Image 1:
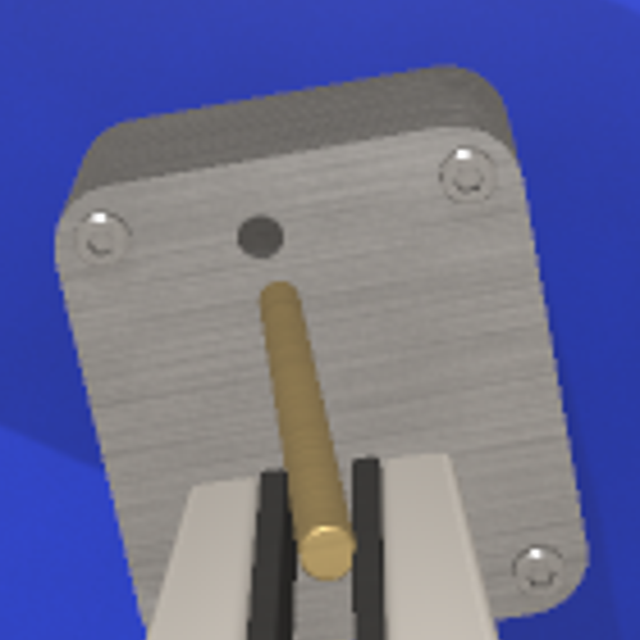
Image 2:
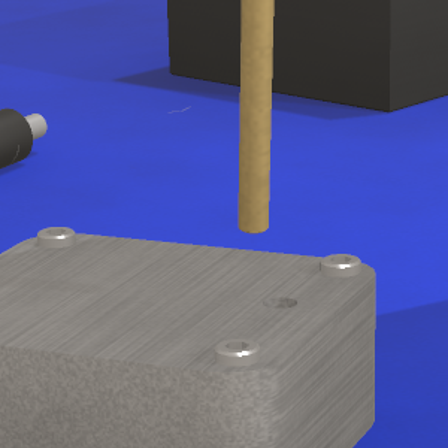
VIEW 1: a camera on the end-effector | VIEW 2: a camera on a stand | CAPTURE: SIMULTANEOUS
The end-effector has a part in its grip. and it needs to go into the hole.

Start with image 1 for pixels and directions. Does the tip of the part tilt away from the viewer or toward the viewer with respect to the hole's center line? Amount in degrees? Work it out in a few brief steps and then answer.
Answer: Tip at (279, 300)
50 mm back along its center line: (314, 482)
If it were straight, that would be at (258, 544)
The difference has a component of 64.3 px toward the viewer
At about 11.63 px/mm, that's 64.3 / 11.63 = 5.5 mm
Its back end leans asin(5.5 / 50) = 6° that way, so its tip points away from the viewer
=> Away, 6 degrees
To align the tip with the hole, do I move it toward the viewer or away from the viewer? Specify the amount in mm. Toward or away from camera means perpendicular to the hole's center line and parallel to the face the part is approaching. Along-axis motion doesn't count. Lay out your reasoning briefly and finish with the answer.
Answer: Image 1: tip at (279, 300), hole at (260, 237)
Image 2: tip at (253, 228), hole at (280, 303)
Let g be the gap along the axis, d the offset away from image 1's camera, and s the offset to the right in image 1
s ≈ 2.6 mm
In image 1 it looks 6.1 mm out along the axis: 0.35 g + 0.94 d - 0.02 s = 6.1
In image 2 it looks 10.2 mm out along the axis: 0.95 g + 0.2 d - 0.25 s = 10.2
Solving: g = 10.9 mm, d = 2.5 mm
=> Toward, 2.5 mm
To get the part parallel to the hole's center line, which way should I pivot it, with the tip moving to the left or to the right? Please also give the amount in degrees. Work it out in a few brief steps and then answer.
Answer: Tip at (279, 300)
50 mm back along its center line: (314, 482)
If it were straight, that would be at (258, 544)
The difference has a component of 49.3 px to the right
At about 12.95 px/mm, that's 49.3 / 12.95 = 3.8 mm
Its back end leans asin(3.8 / 50) = 4° that way, so its tip points to the left
=> Right, 4 degrees
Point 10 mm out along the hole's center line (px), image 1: (256, 272)
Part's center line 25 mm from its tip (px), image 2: (256, 48)
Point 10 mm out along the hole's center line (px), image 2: (278, 233)
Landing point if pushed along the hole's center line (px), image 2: (254, 304)
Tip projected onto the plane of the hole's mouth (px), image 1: (282, 261)
